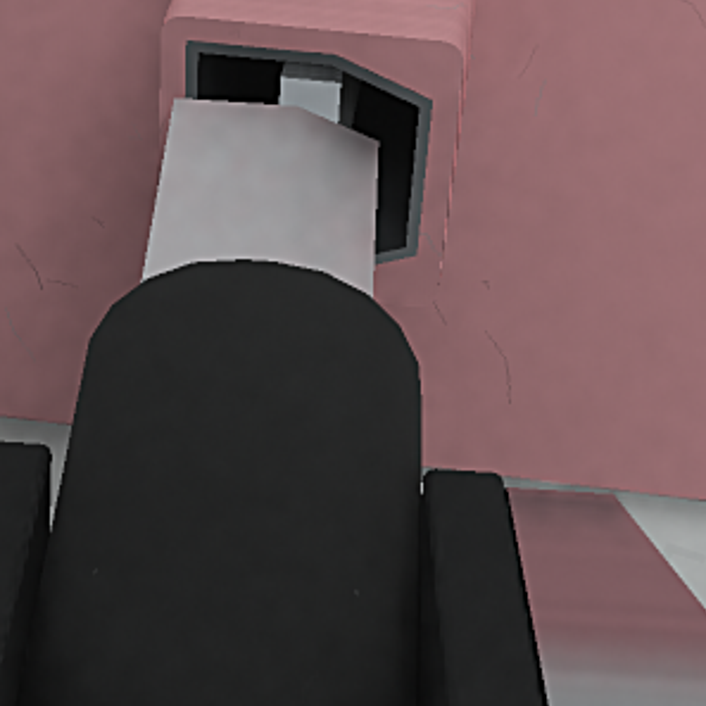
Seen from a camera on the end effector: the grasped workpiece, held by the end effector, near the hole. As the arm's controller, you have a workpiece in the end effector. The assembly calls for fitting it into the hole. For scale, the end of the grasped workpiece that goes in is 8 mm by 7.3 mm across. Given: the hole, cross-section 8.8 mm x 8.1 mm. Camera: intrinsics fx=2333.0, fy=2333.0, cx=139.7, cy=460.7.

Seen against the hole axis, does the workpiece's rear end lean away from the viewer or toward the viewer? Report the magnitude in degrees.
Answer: Toward, 2.3 degrees

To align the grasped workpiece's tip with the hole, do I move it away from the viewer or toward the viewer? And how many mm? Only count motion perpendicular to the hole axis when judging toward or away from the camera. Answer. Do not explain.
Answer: Toward, 0.3 mm

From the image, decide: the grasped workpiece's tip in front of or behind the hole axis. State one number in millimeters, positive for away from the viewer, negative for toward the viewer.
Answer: +0.3

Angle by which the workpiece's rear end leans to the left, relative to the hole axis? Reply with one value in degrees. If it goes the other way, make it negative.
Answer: -4.2

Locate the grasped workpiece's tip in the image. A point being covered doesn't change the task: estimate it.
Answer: (271, 198)

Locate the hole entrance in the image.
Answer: (303, 166)

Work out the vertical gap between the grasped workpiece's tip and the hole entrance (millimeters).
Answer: 2.1 mm

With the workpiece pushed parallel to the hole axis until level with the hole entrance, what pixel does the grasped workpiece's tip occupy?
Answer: (279, 167)
